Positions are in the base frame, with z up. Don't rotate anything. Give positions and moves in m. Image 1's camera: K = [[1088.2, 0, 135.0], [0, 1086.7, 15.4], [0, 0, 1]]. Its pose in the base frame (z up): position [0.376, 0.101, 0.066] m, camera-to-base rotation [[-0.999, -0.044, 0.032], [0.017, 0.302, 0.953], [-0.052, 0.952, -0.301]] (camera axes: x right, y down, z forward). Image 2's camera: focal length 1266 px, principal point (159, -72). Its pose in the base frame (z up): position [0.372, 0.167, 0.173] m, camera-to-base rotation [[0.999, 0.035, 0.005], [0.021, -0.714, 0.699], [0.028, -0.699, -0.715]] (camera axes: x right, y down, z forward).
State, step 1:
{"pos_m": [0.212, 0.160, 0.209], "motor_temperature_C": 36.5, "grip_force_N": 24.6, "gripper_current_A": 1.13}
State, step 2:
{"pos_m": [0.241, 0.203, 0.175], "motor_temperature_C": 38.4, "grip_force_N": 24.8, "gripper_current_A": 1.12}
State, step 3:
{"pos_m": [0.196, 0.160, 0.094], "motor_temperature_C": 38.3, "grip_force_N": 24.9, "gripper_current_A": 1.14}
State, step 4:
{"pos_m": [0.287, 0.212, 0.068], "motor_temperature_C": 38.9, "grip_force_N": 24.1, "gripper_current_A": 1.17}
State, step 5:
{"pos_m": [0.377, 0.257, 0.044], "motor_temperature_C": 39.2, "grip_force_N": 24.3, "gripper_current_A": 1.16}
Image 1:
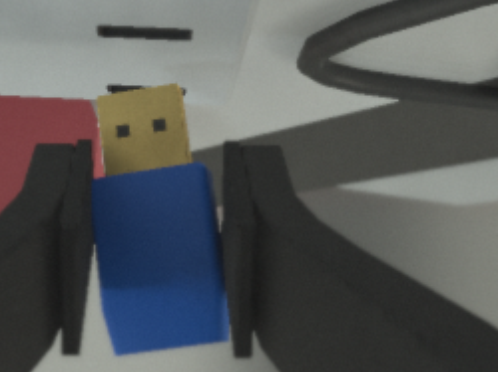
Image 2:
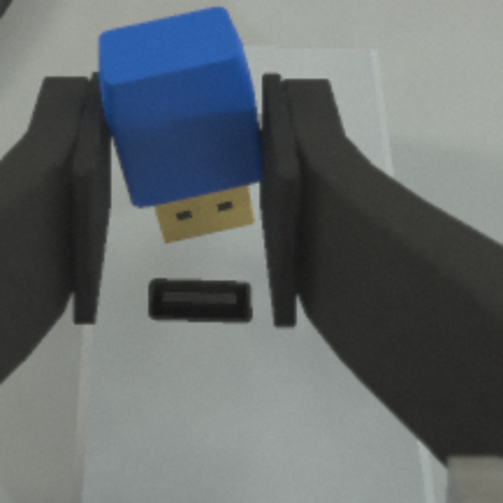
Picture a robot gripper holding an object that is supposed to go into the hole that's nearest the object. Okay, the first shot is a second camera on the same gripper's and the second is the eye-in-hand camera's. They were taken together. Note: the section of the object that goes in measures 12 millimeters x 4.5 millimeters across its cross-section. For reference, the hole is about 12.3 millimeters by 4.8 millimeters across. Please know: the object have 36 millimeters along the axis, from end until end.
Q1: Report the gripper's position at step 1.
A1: [0.212, 0.160, 0.209]
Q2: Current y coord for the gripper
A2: 0.257 m
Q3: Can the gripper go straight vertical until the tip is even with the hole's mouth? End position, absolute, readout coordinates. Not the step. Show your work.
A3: Now at [0.377, 0.257, 0.044]
Move by [0.000, 0.000, -0.007]
x: 0.377 + 0.000 = 0.377
y: 0.257 + 0.000 = 0.257
z: 0.044 - 0.007 = 0.037
So: [0.377, 0.257, 0.037]
